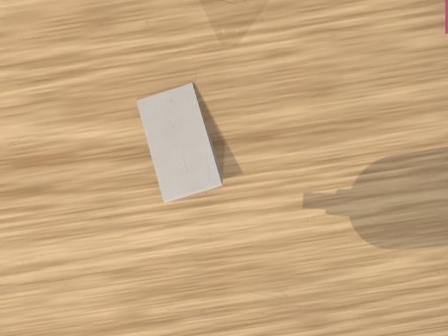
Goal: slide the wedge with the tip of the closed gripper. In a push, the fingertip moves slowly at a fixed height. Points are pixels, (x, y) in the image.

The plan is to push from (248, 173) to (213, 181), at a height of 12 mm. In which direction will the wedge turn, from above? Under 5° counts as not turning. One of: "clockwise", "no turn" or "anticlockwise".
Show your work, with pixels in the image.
In the image, it goes mostly left.
The center of mass is at (183, 154).
The push's line passes below the center of mass.
Pushing left, below the center of mass, turns it clockwise.
Answer: clockwise
